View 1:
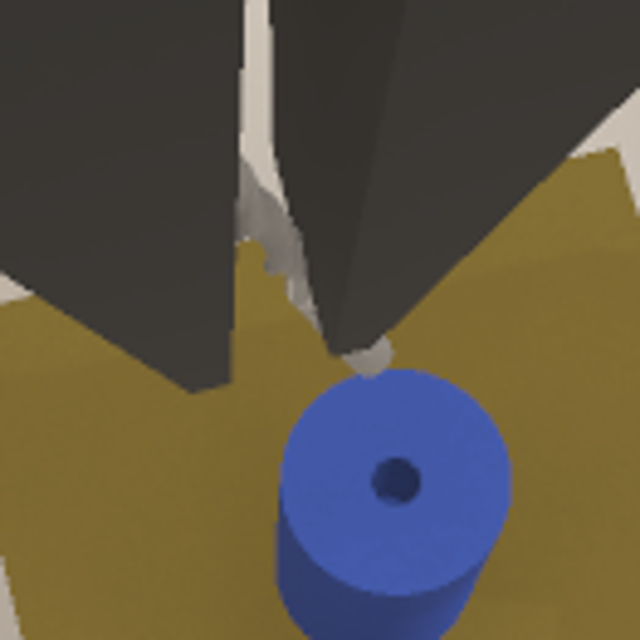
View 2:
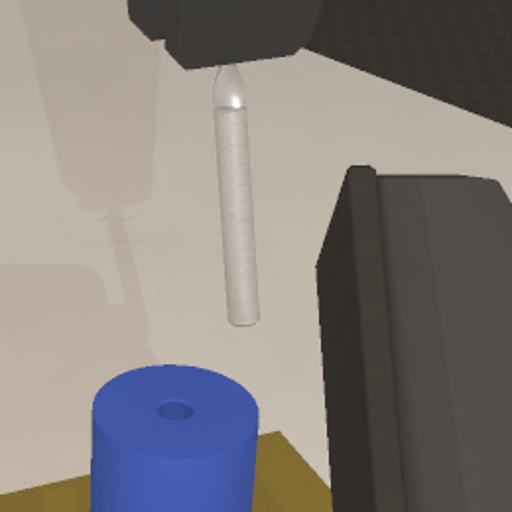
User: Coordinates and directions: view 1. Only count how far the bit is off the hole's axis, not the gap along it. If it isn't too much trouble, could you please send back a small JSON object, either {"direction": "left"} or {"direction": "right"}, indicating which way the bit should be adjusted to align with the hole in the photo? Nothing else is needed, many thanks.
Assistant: {"direction": "right"}

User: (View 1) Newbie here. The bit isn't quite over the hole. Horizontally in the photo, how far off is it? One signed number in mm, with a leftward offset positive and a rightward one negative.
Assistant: +2.3 mm

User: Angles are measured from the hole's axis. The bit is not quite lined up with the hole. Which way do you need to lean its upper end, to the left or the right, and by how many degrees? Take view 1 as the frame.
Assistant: To the right, 13°

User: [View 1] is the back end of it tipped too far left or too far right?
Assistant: left

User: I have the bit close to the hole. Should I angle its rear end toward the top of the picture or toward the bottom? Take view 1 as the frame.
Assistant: Top

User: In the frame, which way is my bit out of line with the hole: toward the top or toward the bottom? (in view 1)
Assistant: top

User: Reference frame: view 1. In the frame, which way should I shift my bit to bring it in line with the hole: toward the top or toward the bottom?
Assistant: bottom

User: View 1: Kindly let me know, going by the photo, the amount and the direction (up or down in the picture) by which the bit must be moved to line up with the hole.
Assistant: Down, 7.4 mm
